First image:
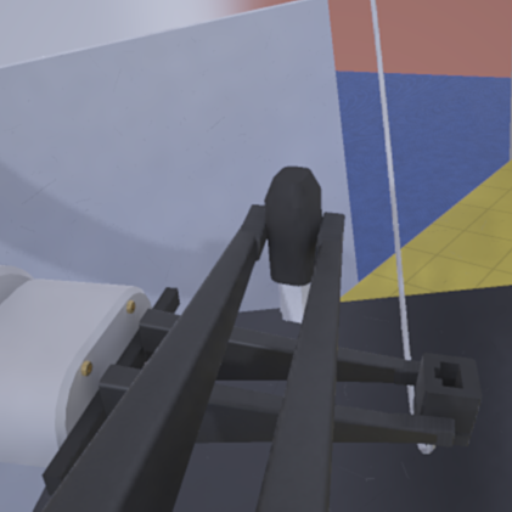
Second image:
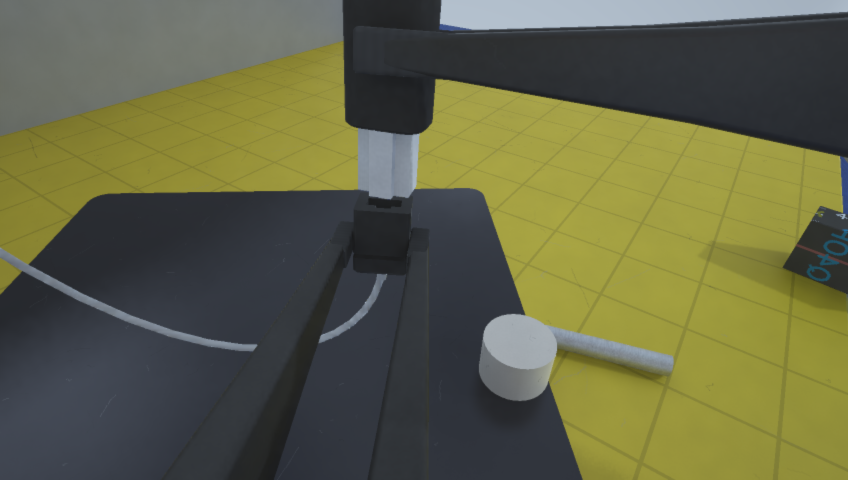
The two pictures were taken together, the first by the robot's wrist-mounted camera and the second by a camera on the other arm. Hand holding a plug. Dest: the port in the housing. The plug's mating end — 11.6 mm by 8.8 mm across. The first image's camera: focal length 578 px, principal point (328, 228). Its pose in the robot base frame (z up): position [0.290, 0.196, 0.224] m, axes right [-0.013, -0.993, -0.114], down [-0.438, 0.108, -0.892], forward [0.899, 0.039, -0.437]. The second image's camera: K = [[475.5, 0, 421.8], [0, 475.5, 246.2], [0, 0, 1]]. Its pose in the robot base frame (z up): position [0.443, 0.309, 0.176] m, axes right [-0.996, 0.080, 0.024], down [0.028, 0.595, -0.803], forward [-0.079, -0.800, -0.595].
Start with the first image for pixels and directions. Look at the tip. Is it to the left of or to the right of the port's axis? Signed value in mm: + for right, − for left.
-51.6

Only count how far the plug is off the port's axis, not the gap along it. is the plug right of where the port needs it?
no

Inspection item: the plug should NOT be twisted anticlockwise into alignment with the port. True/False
False

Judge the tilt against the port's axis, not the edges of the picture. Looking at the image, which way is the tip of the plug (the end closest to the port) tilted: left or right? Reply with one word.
right

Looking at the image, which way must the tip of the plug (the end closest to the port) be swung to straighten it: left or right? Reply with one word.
left
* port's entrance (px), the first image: (451, 374)
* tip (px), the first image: (299, 310)
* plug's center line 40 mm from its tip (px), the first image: (293, 195)
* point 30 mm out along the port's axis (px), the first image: (469, 303)
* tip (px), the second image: (387, 188)
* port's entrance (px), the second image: (384, 202)
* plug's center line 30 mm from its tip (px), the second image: (391, 46)
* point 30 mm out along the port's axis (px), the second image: (387, 113)
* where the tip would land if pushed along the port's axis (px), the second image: (384, 275)
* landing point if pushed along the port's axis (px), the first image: (295, 364)
